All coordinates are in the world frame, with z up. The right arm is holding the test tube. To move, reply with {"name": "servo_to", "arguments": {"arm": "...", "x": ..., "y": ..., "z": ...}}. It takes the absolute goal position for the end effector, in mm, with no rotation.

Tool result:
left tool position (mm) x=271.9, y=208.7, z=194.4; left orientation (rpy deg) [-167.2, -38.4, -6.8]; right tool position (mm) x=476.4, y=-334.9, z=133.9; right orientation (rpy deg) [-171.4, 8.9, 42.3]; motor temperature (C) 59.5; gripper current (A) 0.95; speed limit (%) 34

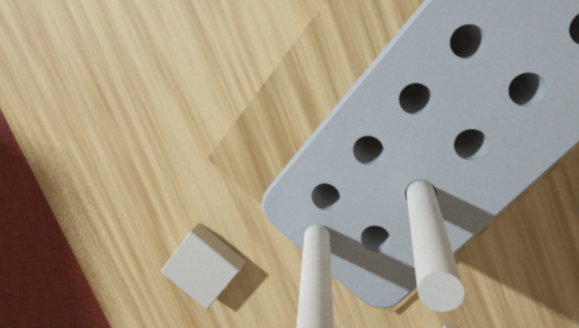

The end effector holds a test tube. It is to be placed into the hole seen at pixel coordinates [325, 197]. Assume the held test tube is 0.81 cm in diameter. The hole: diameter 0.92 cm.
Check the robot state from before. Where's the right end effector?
x=476.4, y=-334.9, z=133.9

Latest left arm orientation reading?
[-167.2, -38.4, -6.8]

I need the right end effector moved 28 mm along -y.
{"name": "servo_to", "arguments": {"arm": "right", "x": 476.4, "y": -362.9, "z": 133.9}}
